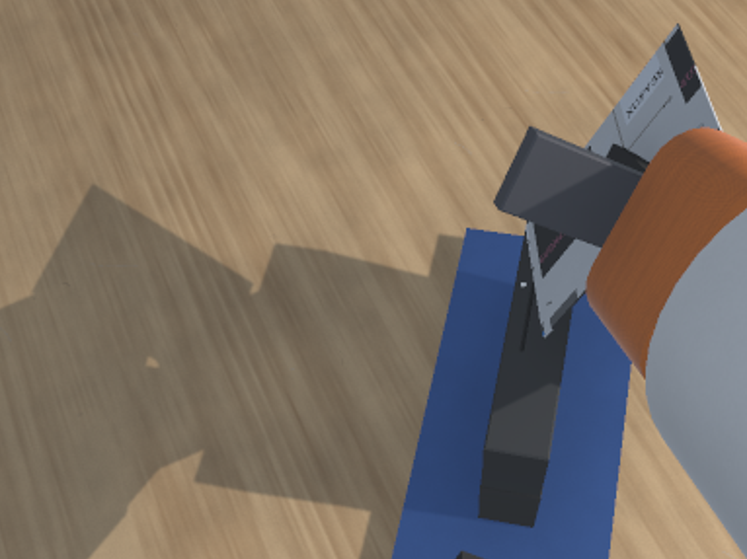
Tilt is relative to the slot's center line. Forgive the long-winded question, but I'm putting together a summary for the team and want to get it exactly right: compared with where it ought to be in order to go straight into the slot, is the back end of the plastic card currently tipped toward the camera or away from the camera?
Away

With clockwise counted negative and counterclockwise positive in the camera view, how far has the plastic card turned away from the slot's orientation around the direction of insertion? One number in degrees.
+12°

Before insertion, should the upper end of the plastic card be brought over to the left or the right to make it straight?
left

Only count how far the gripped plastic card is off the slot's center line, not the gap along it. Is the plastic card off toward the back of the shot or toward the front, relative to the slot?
Toward the front

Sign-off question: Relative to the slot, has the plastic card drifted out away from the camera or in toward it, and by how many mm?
In toward the camera, 1.9 mm
